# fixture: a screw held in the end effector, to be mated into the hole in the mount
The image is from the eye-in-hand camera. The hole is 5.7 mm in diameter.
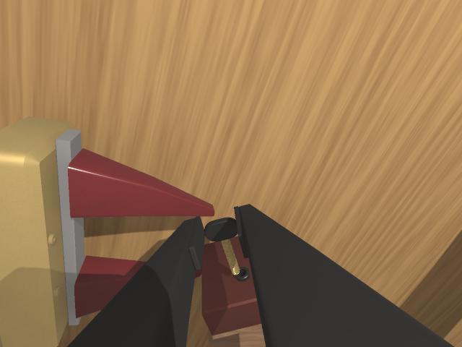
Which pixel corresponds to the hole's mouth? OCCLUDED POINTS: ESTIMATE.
(241, 272)

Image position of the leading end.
(235, 271)

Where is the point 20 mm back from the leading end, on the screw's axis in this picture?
(228, 248)

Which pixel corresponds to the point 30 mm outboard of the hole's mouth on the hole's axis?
(230, 236)

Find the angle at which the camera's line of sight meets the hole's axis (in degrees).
41

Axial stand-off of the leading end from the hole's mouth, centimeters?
0.50 cm

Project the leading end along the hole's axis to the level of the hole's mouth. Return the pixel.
(237, 277)

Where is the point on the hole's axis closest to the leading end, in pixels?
(240, 266)

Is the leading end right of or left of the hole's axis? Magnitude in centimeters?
0.33 cm left

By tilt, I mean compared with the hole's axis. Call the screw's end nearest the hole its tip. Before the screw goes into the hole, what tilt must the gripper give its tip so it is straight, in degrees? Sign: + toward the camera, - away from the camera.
+3°

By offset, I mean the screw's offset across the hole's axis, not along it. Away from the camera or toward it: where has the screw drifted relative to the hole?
Toward it

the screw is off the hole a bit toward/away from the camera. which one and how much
toward, 2.4 mm

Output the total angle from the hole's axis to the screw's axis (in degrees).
3
